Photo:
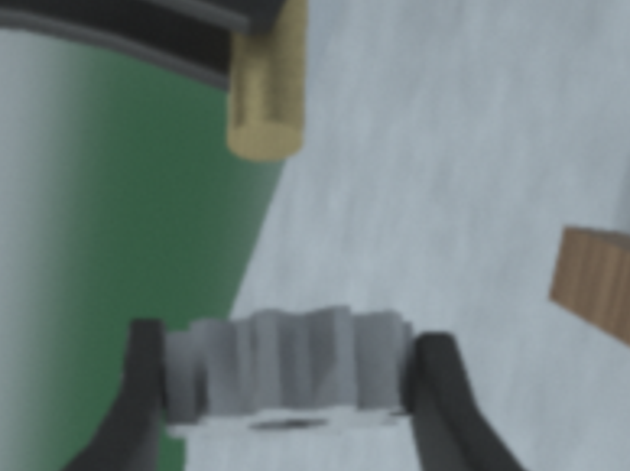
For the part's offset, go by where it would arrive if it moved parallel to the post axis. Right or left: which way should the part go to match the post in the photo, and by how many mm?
Left, 2.6 mm
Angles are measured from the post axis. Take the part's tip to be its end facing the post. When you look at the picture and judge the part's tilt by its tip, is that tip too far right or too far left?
The tip is too far left.
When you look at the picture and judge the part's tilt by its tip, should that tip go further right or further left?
The tip should go further right.
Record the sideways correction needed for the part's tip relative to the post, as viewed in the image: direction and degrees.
Right, 6°
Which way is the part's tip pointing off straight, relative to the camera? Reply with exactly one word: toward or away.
toward
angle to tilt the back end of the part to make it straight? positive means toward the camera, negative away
+13°
